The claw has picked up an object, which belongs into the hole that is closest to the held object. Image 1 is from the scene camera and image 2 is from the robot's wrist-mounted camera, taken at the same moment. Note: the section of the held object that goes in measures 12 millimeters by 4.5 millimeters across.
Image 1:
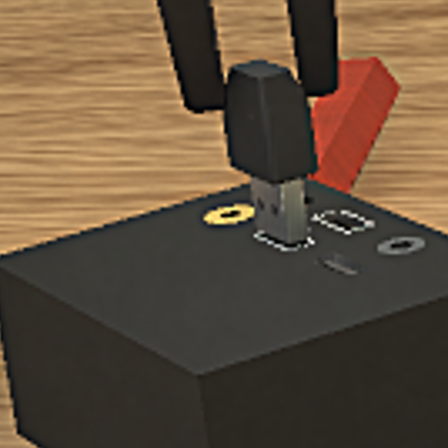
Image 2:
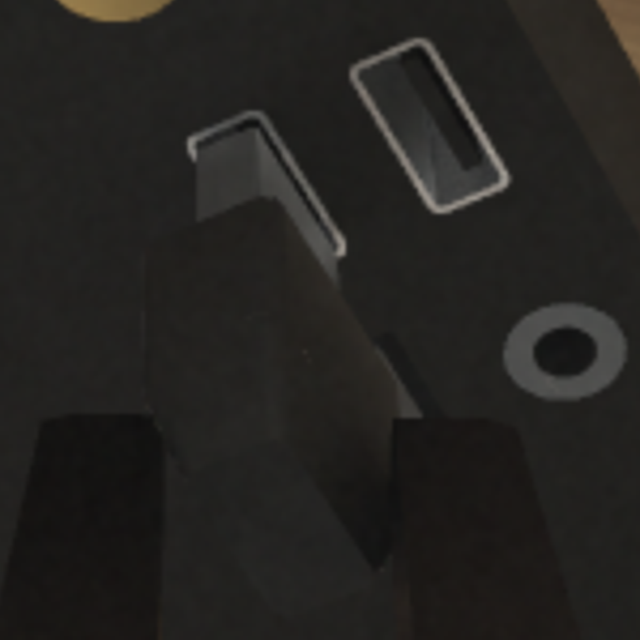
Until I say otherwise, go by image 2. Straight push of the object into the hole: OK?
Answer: Yes. It's lined up and straight, so push it straight in.
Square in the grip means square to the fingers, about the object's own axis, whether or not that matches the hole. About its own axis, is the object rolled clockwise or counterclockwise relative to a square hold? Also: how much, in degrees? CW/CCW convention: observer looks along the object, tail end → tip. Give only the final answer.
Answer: counterclockwise, 28°
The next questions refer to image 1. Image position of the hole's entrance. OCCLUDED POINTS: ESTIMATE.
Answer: (284, 238)
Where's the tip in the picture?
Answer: (283, 234)
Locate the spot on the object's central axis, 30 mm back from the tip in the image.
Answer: (260, 71)
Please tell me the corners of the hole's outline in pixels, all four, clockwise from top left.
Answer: (256, 235), (280, 228), (312, 242), (288, 249)
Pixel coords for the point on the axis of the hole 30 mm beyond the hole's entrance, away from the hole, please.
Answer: (259, 76)
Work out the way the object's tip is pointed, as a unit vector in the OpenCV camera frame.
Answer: [0.12, 0.96, 0.27]
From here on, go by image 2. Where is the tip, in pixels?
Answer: (266, 202)
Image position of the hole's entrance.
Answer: (267, 196)
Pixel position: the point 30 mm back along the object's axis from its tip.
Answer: (280, 521)
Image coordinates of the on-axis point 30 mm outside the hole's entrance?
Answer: (277, 512)
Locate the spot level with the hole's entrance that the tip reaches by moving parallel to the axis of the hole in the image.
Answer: (266, 195)
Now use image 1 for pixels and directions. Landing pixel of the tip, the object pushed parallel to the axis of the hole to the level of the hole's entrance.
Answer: (284, 238)
